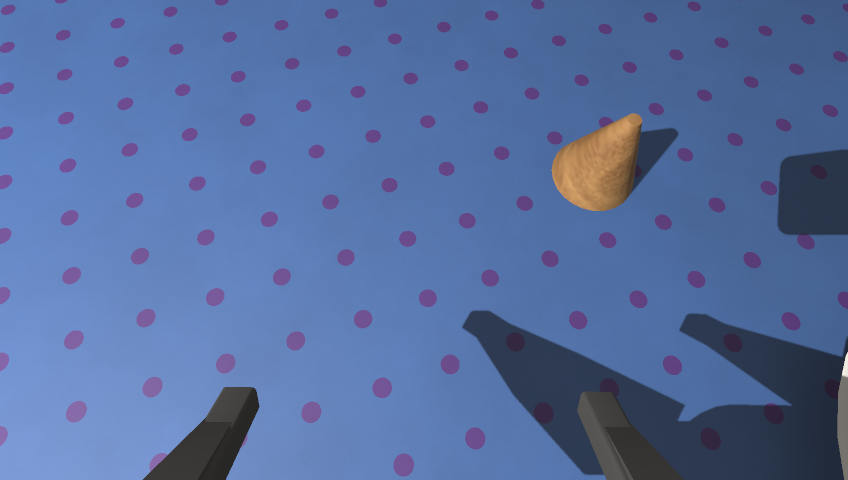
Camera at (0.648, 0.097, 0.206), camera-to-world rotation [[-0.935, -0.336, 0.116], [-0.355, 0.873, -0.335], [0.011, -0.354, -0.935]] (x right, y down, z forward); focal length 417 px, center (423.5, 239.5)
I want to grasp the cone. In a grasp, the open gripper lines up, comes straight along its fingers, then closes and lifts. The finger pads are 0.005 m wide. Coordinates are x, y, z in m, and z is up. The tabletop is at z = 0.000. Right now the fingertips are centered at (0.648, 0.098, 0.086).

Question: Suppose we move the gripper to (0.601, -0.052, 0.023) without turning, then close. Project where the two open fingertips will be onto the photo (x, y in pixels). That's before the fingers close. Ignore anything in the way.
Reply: (526, 143) and (692, 145)

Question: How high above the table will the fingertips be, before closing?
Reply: 0.023 m

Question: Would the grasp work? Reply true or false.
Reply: true

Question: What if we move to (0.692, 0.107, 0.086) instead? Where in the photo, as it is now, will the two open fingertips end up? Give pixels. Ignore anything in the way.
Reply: (99, 368) and (414, 372)

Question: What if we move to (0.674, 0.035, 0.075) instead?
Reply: (291, 191) and (537, 195)

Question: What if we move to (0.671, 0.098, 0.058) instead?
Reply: (228, 371) and (483, 375)

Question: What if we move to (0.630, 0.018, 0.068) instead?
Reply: (426, 198) and (660, 202)
